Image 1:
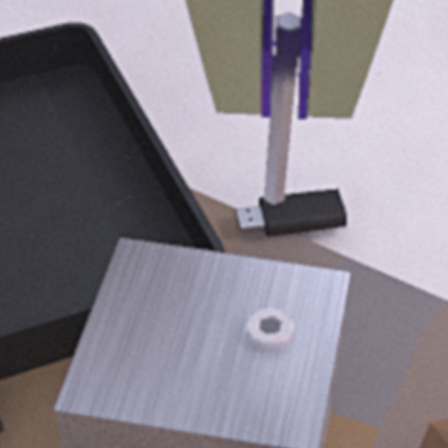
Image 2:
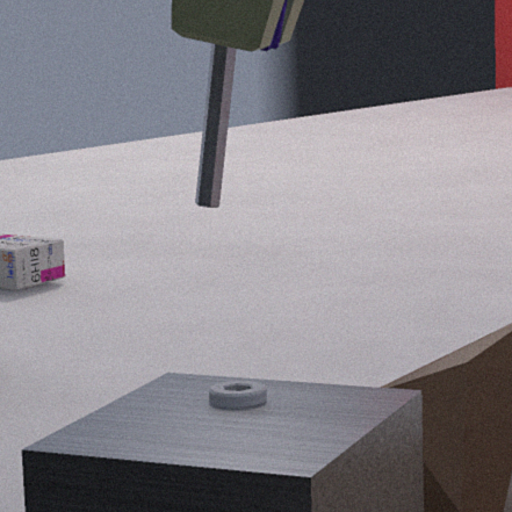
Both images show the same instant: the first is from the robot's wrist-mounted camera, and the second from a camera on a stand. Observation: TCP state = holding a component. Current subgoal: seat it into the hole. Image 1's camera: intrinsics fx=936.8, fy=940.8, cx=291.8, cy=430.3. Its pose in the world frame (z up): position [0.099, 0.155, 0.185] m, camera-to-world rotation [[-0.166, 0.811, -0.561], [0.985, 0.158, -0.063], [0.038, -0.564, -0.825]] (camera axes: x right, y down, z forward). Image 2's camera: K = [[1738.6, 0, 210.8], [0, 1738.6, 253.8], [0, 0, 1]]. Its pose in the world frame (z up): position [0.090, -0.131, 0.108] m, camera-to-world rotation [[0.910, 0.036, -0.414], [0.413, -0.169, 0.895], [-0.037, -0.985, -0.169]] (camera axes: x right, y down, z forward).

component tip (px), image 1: [274, 195]
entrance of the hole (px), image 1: [269, 324]
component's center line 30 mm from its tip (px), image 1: [285, 67]
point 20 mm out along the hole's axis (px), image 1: [271, 256]
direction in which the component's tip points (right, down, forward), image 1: [-0.08, 0.44, 0.89]
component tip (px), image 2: [207, 206]
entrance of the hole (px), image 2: [237, 387]
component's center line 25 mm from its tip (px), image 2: [222, 58]
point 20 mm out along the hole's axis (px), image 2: [233, 272]
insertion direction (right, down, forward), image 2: [0.04, 0.98, 0.17]
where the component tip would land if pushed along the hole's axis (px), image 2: [213, 386]
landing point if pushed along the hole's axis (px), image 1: [270, 309]

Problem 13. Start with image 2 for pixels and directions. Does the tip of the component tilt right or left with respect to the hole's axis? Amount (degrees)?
left, 8 deg

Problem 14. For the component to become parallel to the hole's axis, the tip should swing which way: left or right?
right

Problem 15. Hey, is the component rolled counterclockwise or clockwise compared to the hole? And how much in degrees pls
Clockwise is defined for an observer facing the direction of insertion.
counterclockwise, 9 deg

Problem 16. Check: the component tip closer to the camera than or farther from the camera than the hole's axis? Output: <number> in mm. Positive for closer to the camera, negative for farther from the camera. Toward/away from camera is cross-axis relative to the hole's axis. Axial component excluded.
-1.2

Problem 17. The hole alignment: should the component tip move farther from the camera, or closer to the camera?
closer
